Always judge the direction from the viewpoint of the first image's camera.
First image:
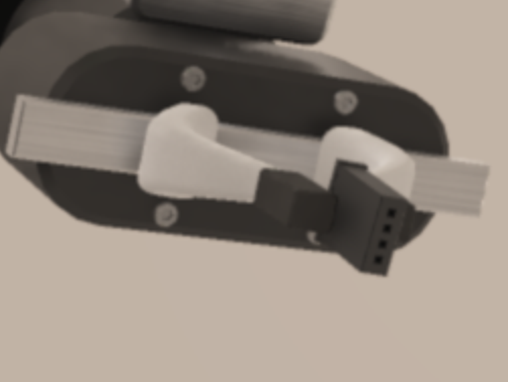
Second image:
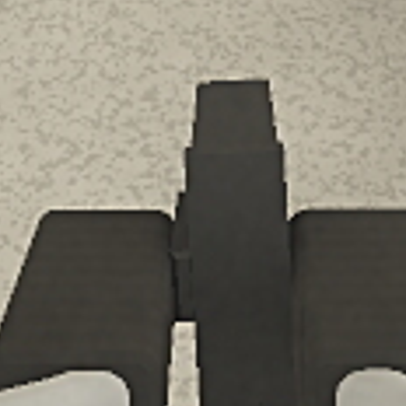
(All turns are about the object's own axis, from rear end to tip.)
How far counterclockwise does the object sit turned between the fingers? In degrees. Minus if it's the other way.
-3
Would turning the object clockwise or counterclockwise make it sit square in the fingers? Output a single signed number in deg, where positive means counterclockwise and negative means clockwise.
3
